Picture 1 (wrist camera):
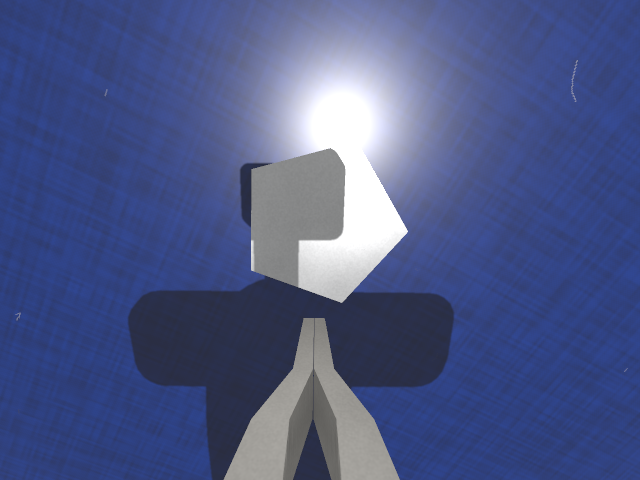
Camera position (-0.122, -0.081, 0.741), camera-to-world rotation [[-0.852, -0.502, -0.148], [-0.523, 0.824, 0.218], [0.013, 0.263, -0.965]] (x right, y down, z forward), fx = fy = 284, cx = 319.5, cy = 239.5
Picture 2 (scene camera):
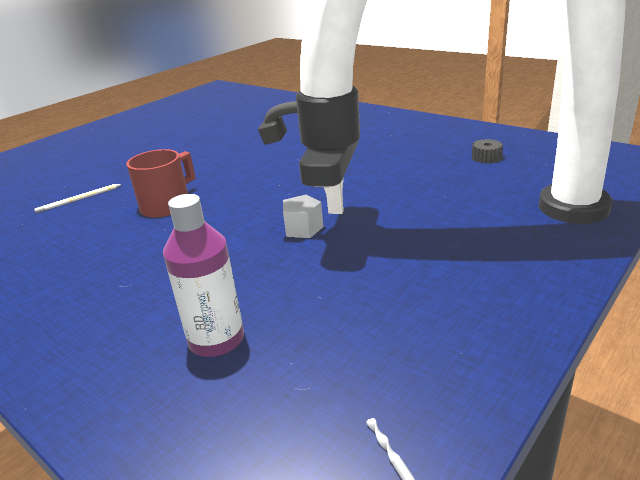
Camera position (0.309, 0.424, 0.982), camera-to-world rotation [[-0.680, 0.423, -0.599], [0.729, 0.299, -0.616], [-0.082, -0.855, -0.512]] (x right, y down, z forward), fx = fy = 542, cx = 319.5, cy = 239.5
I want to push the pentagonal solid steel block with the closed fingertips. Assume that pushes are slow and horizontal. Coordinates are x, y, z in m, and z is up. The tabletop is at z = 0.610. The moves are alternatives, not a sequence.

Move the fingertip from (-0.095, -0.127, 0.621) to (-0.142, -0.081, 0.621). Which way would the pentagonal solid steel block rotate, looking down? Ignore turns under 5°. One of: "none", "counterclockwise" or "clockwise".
clockwise

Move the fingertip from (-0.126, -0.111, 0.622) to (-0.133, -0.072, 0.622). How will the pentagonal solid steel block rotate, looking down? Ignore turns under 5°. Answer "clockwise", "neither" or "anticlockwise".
neither

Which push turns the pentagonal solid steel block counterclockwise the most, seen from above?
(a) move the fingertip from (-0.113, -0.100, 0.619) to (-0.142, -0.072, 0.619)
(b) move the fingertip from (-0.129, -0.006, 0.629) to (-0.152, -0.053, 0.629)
(b)

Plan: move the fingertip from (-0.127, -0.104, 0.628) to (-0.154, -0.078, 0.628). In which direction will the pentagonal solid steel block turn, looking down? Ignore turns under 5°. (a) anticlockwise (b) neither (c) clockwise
c

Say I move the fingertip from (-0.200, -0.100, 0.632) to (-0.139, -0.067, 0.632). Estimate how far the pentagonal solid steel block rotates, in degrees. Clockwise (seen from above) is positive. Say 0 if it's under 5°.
0

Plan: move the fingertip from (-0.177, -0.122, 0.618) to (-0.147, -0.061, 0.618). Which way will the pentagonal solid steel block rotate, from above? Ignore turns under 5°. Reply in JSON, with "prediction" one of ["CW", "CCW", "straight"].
{"prediction": "CW"}

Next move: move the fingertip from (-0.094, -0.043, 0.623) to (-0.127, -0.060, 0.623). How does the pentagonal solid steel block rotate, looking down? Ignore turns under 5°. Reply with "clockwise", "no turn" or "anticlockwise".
no turn

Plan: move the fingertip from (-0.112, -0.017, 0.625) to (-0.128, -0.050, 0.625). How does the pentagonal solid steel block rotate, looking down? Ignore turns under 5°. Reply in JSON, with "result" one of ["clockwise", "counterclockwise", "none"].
{"result": "none"}

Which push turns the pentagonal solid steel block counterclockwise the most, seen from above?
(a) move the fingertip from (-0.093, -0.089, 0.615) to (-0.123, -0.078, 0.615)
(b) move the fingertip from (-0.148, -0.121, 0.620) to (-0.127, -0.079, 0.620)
(b)
